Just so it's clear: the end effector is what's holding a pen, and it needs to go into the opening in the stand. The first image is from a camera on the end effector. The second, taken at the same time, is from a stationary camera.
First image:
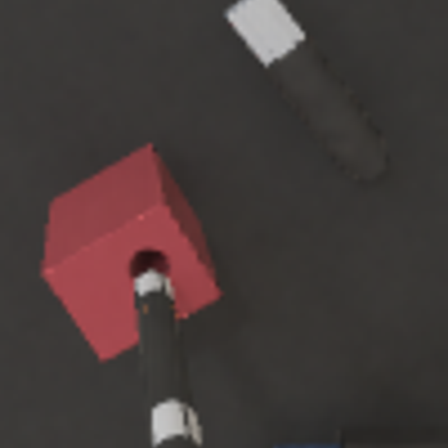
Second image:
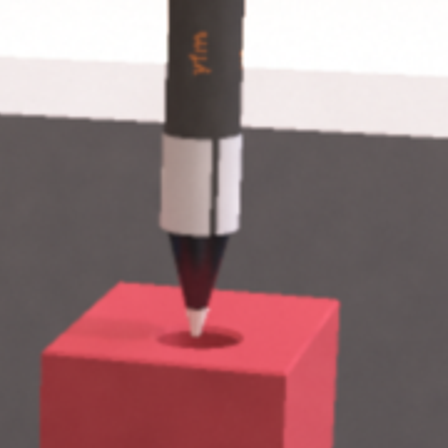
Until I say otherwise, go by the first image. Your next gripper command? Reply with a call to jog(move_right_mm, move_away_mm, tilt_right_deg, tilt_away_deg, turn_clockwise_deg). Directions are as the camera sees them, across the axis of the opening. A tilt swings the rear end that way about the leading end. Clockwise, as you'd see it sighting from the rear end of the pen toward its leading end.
jog(0.1, -0.3, 0, 0, 0)

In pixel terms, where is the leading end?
[149, 270]

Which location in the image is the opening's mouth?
[149, 268]

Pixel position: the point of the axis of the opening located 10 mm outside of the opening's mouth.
[152, 286]

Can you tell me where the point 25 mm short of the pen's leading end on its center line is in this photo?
[156, 318]

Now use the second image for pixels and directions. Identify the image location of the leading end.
[195, 334]

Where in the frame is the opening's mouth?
[197, 336]

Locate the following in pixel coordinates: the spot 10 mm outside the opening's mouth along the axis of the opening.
[200, 237]

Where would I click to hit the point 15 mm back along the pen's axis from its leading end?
[200, 185]

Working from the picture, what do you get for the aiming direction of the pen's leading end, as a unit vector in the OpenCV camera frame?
[0.02, 0.96, 0.29]

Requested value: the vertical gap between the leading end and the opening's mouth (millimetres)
0.2

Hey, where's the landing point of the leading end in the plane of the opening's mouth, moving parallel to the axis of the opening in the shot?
[195, 336]

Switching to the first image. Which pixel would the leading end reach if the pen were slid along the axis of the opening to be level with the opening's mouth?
[149, 270]
